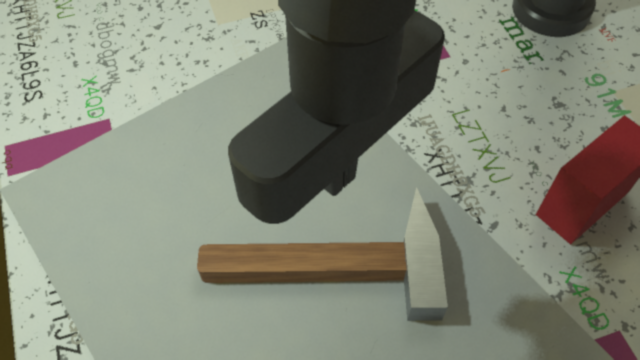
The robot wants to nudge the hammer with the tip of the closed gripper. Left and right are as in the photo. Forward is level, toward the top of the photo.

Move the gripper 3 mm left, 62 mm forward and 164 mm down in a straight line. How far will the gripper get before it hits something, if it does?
All the way
